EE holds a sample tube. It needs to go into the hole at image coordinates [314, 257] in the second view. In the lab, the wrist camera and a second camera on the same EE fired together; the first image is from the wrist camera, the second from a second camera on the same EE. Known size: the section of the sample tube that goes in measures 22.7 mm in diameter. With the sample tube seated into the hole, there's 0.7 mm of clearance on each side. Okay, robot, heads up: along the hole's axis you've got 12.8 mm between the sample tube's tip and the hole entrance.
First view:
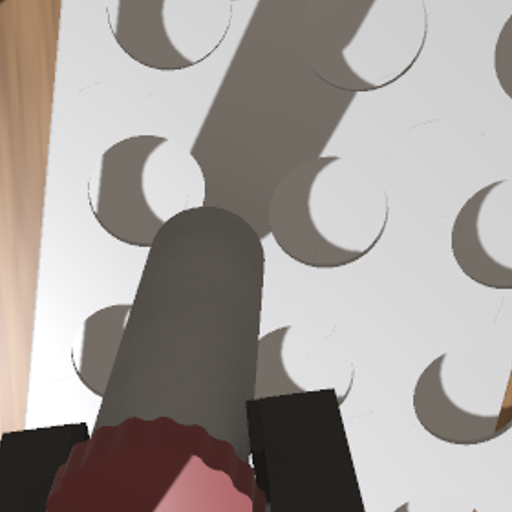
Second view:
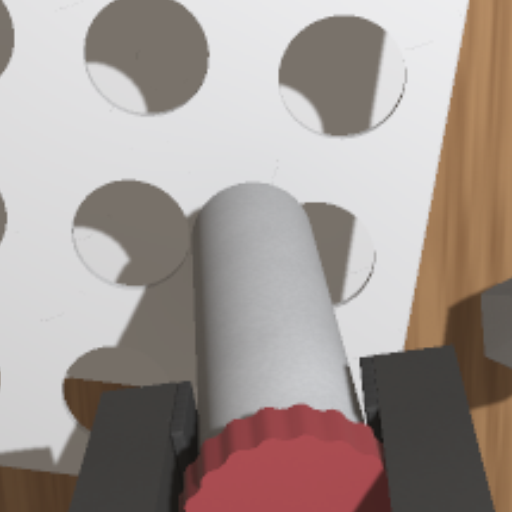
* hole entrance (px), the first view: x=146, y=192
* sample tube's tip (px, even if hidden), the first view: x=206, y=259
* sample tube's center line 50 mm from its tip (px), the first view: x=184, y=373
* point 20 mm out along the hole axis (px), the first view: x=143, y=224
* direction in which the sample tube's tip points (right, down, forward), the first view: [0.17, -0.41, 0.90]
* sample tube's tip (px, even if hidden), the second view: x=251, y=236
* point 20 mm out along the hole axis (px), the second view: x=316, y=300
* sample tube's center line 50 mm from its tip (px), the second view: x=269, y=357
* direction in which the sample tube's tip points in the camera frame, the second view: [-0.01, -0.39, 0.92]
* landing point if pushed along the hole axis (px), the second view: x=253, y=212
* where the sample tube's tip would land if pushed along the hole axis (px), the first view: x=205, y=236
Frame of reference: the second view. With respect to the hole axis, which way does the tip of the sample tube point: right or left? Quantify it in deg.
left, 5°
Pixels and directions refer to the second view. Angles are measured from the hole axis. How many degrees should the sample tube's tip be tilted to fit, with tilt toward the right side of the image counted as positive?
5°
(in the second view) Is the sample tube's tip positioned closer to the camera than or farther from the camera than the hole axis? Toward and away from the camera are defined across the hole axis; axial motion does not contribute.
closer
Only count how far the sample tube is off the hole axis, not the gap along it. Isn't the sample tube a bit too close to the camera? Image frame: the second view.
Yes
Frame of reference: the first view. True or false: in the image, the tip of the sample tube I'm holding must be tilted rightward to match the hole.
False
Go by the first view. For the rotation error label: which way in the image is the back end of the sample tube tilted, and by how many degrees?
Left, 5°
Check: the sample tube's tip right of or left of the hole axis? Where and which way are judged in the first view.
right
